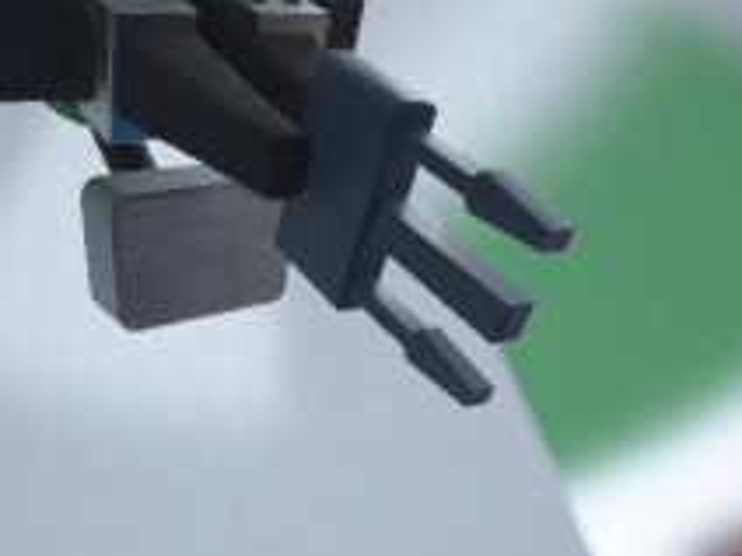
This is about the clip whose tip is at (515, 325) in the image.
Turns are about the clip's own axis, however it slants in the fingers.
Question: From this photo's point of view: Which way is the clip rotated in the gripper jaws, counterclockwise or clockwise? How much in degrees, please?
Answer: clockwise, 4°
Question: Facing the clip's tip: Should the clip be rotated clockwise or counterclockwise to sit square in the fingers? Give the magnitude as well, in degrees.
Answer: counterclockwise, 4°
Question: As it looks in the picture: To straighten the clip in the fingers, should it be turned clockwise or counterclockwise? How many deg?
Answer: counterclockwise, 4°
